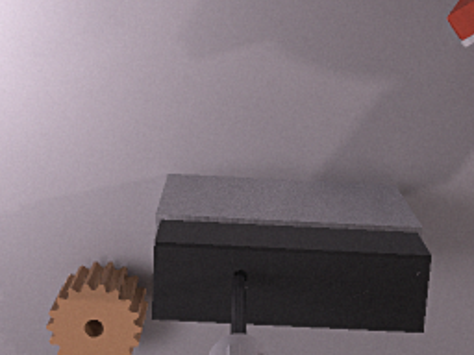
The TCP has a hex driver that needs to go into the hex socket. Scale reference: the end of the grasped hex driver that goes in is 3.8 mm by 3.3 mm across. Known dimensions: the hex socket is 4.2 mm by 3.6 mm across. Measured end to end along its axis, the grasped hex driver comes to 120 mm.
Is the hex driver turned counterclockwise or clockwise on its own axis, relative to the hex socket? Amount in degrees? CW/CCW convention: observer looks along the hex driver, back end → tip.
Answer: Can't tell exactly from this view: probably between 7° clockwise and 26° counterclockwise. I'd look again from closer, or from another side.
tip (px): [238, 280]
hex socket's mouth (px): [240, 276]
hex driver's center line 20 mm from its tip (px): [238, 308]
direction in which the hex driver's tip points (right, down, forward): [0.00, -0.23, 0.97]
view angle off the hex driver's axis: 20°
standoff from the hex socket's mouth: 3.5 mm
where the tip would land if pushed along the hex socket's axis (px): [238, 276]
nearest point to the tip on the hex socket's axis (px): [240, 280]
